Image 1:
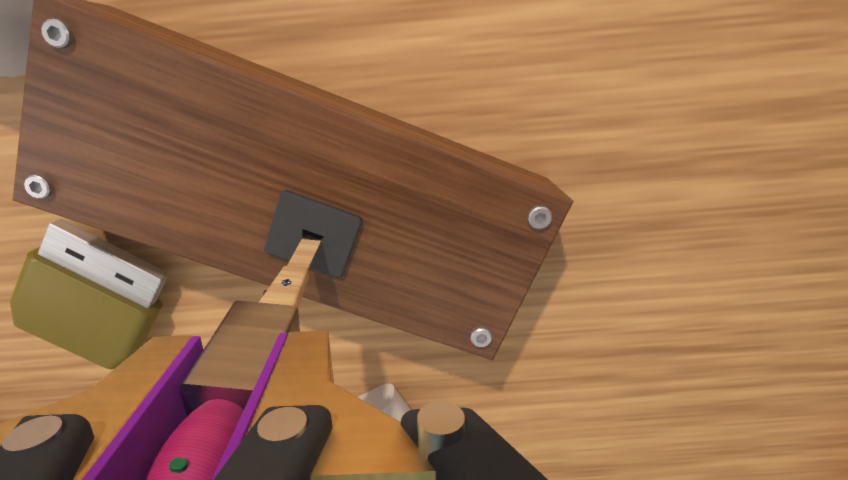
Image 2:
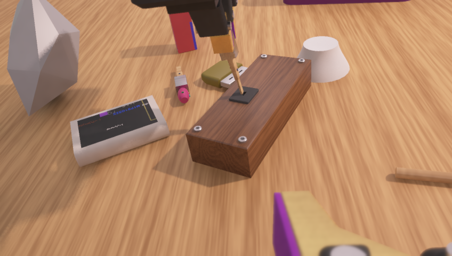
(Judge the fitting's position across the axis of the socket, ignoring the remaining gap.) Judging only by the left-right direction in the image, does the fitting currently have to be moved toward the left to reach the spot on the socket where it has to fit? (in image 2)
No
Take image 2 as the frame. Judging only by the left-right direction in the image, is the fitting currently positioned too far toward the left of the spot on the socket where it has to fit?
Yes
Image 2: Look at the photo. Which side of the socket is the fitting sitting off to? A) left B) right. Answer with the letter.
A
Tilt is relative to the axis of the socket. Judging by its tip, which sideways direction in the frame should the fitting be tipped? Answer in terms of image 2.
Left
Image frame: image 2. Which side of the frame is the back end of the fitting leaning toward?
Left
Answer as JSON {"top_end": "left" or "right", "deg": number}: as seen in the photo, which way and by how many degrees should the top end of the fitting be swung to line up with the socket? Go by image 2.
{"top_end": "right", "deg": 9}
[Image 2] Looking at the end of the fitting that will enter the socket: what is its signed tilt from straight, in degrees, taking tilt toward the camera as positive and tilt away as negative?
5°
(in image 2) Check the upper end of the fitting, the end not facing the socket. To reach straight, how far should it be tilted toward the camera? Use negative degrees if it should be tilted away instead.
5°
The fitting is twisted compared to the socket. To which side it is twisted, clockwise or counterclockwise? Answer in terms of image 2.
Counterclockwise
